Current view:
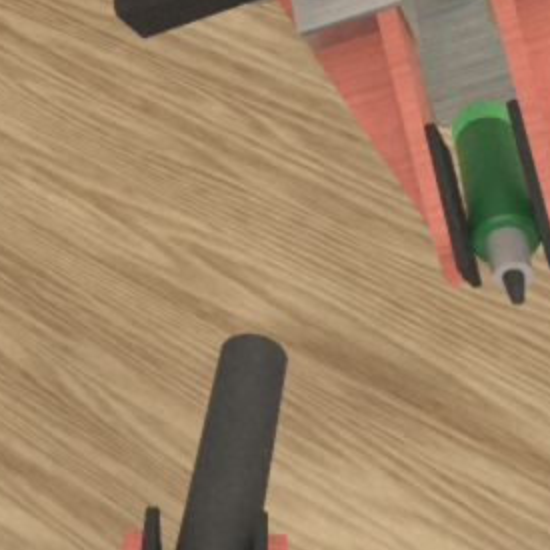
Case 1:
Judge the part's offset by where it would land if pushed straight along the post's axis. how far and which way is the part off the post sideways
40 mm left

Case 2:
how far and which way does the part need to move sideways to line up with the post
40 mm right

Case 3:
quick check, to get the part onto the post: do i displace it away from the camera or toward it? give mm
toward the camera, 10 mm

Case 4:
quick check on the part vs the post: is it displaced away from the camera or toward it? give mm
away from the camera, 10 mm

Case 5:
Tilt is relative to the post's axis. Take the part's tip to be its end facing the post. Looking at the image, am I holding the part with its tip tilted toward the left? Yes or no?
No

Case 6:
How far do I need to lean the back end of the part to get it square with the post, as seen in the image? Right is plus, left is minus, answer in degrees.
5°

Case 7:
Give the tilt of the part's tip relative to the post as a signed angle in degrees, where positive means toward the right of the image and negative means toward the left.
+5°

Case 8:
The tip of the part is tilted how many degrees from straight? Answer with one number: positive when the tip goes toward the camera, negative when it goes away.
+3°

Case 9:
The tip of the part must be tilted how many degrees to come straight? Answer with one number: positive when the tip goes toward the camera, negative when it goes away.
-3°

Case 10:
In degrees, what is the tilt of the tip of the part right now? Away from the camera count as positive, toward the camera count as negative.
-3°
